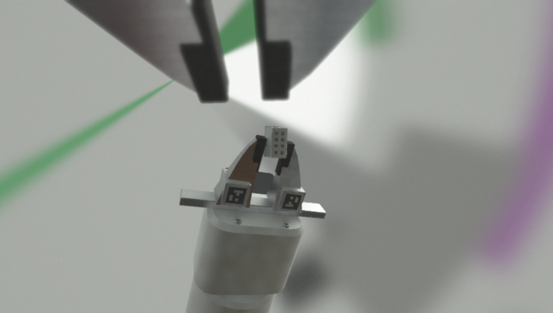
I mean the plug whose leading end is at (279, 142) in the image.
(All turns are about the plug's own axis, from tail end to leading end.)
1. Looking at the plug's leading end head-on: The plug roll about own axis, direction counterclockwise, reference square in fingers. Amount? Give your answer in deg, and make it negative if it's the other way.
9
